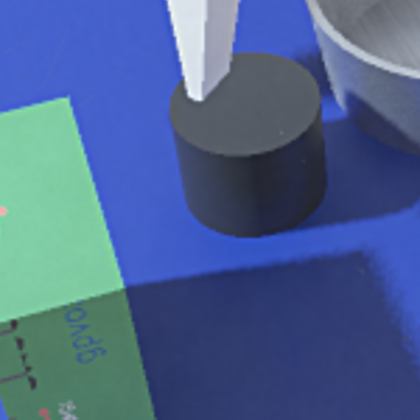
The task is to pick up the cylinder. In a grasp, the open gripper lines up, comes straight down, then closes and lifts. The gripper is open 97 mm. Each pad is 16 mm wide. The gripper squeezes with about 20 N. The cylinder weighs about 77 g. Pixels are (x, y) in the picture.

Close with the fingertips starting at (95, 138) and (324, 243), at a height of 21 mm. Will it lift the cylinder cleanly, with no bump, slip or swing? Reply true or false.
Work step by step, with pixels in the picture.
Way in: clear.
The fingers overlap it by 20 mm from their tips.
They only catch its edge, so the first finger pushes it aside.
Answer: false
